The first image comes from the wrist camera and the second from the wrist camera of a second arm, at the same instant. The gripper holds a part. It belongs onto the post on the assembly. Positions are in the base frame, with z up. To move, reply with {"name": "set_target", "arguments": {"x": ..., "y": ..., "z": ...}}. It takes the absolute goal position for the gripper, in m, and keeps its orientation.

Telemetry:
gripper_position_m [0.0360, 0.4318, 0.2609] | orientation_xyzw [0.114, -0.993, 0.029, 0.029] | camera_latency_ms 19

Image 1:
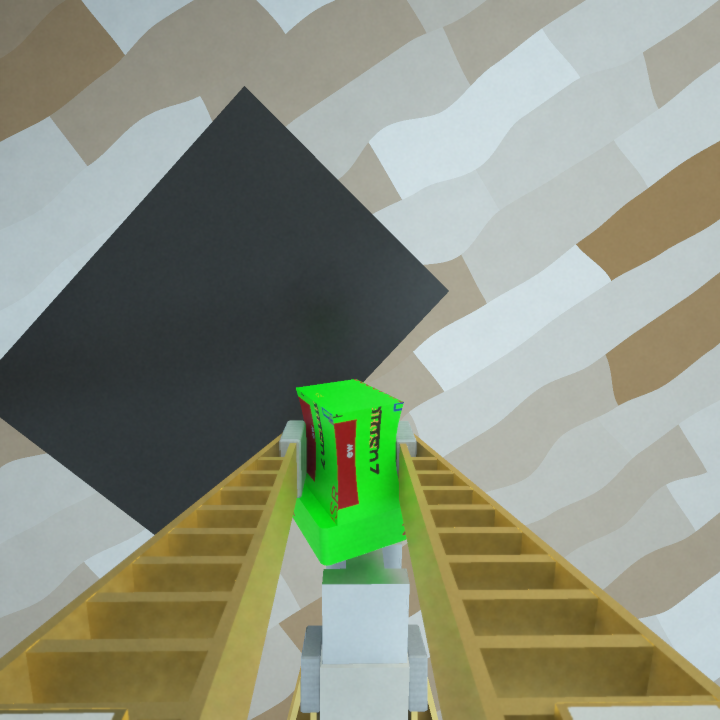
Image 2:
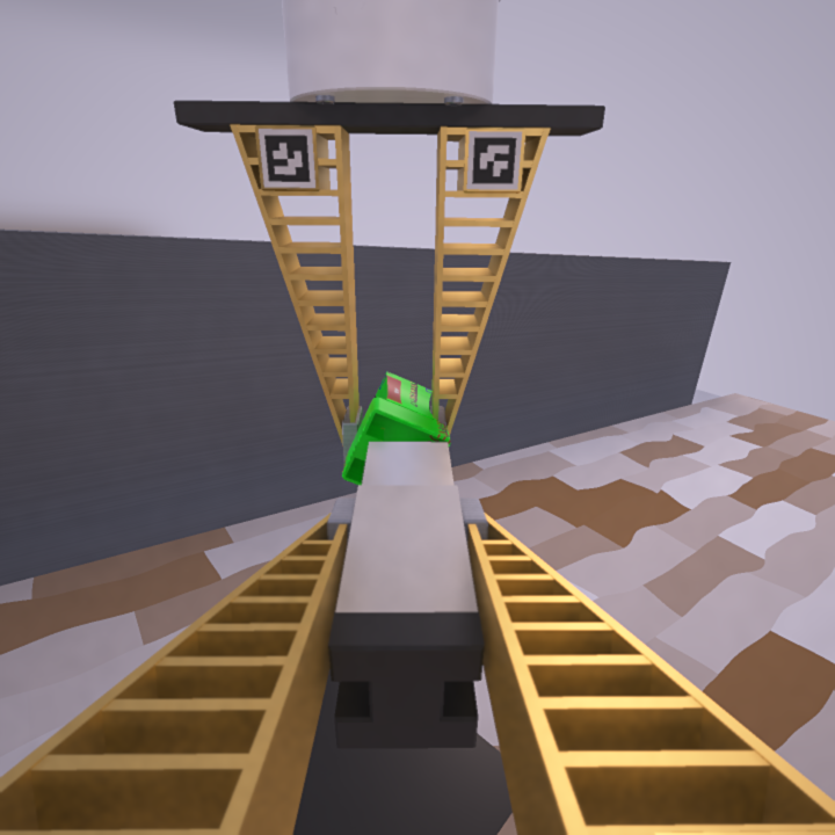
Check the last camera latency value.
19 ms
